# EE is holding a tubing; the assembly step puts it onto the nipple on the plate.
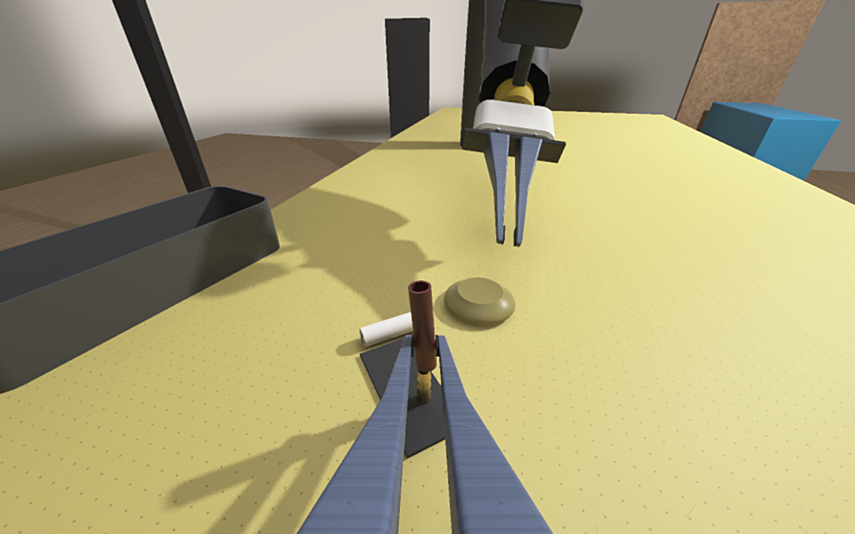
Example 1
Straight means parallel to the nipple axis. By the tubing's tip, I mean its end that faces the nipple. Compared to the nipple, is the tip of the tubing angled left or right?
Right.

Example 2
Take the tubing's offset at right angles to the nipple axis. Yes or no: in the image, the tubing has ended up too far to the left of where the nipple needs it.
No

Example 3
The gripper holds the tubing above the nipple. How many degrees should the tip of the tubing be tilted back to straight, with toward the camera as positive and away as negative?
-2.2°

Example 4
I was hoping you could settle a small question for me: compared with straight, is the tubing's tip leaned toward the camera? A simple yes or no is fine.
Yes

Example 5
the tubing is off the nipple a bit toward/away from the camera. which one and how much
away, 1.1 mm

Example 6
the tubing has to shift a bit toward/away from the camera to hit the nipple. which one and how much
toward, 1.1 mm
